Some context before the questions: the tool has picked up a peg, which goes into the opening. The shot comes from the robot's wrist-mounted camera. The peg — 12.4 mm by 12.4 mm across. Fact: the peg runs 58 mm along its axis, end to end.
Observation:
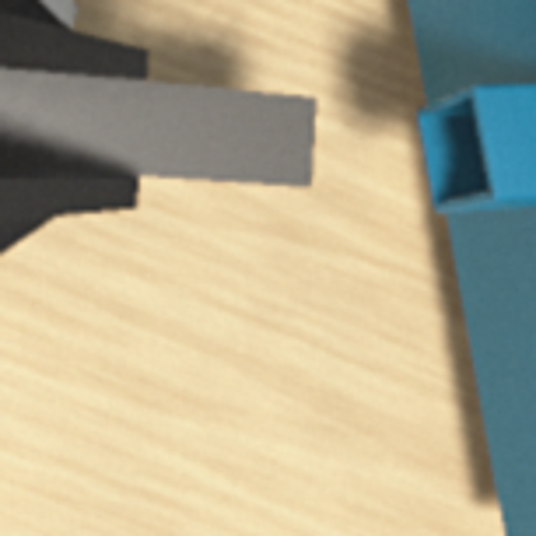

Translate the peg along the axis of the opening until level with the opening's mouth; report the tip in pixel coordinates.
[418, 135]
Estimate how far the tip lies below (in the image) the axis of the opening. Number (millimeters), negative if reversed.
-2.5
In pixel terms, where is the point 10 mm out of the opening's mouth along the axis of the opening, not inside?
[387, 154]
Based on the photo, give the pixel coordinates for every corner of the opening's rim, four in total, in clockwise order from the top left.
[420, 116], [470, 96], [488, 191], [435, 203]
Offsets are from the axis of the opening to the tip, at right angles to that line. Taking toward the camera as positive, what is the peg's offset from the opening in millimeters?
-8.2 mm
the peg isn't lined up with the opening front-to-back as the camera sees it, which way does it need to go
forward, toward the camera
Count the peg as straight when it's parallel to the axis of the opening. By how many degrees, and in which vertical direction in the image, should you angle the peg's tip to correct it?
7° up
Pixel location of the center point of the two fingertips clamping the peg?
[110, 126]
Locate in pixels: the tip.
[298, 140]
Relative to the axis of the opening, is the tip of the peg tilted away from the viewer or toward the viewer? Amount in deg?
toward, 1°
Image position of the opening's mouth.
[452, 151]
